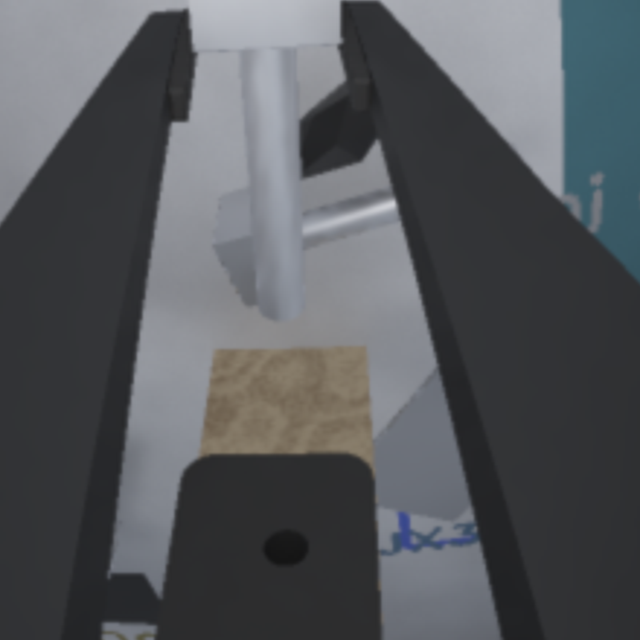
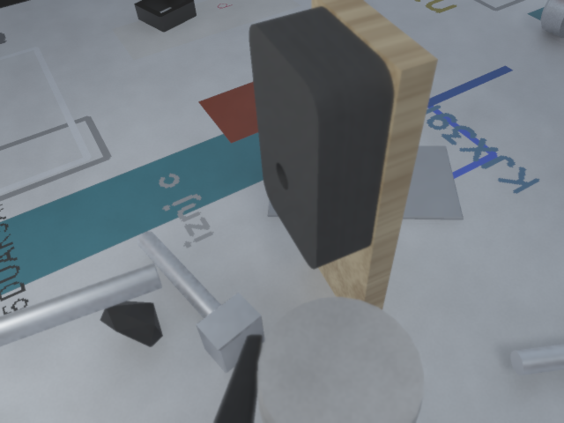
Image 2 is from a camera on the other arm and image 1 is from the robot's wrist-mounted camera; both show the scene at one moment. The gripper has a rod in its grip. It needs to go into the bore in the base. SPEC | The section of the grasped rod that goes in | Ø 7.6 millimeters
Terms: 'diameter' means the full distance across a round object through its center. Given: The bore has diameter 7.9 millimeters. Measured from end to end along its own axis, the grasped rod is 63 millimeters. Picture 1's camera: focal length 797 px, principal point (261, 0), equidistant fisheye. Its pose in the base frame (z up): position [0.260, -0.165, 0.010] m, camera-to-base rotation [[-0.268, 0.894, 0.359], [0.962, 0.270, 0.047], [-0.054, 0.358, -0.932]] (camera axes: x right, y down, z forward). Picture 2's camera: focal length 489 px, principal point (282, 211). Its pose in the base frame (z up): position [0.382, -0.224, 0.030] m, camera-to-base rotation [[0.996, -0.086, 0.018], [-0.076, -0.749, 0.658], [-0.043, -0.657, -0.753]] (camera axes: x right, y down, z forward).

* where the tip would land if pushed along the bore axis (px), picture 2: (283, 227)
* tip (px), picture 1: (281, 305)
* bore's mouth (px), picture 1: (286, 547)
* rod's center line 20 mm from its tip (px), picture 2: (87, 300)
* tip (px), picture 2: (158, 275)
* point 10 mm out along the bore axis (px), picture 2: (247, 188)
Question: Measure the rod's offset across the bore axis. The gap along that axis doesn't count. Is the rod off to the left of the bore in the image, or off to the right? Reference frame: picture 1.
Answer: It's off to the right.
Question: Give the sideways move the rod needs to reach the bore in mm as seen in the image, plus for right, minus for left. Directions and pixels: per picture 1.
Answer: -4 mm
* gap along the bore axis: 40 mm
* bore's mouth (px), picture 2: (282, 176)
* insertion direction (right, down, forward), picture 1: [0.08, 0.93, 0.35]
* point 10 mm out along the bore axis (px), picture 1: (282, 519)
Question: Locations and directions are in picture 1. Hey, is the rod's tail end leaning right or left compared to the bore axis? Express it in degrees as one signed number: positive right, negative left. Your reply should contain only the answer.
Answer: +2
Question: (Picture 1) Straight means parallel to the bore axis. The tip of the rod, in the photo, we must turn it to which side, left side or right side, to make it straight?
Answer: right
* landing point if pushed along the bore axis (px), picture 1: (295, 449)
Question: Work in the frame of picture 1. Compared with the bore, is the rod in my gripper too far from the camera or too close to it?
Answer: It's too far from the camera.
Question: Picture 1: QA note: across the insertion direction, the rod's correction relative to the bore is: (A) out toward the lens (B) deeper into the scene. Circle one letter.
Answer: A
